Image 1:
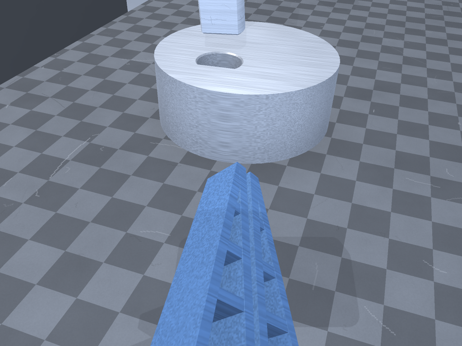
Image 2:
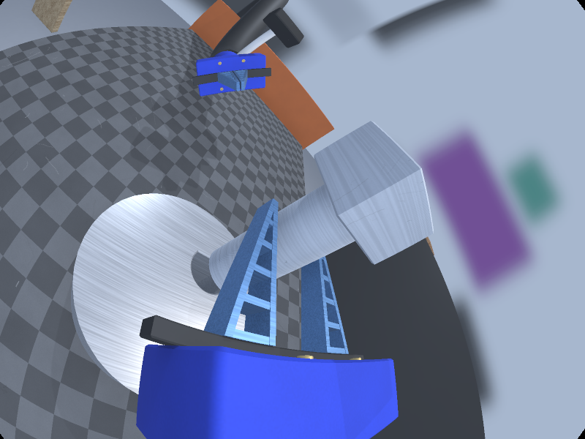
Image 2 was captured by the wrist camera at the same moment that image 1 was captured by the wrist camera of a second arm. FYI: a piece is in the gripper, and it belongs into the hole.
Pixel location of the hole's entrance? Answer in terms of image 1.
[219, 60]
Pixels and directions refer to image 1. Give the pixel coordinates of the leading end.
[223, 29]
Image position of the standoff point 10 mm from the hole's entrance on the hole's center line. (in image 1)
[219, 47]
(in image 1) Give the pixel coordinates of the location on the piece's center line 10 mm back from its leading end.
[222, 15]
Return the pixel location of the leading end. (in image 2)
[227, 272]
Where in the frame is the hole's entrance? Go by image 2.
[211, 271]
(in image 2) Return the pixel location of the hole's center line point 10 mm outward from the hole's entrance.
[219, 266]
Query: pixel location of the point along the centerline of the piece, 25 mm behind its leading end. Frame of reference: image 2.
[256, 256]
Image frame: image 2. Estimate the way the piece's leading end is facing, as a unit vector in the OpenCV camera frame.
[-0.82, 0.47, 0.34]
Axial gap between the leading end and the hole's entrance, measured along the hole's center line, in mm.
20.1 mm
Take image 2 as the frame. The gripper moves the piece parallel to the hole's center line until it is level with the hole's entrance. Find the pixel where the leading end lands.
[209, 281]
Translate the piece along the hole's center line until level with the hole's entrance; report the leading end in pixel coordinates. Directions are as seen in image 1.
[222, 56]
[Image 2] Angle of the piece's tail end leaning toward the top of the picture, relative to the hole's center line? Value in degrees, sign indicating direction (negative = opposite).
1
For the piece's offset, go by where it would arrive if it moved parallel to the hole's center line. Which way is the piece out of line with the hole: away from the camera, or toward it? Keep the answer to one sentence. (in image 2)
It is out of line toward the camera.
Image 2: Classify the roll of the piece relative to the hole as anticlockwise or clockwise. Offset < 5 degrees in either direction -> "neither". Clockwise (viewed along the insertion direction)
neither
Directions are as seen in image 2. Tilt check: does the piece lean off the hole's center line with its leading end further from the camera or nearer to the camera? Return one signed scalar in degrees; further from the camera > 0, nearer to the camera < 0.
-5
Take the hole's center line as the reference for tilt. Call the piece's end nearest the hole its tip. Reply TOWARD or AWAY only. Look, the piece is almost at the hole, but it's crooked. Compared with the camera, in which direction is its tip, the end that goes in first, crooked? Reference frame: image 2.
TOWARD
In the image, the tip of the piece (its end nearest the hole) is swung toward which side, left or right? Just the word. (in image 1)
right
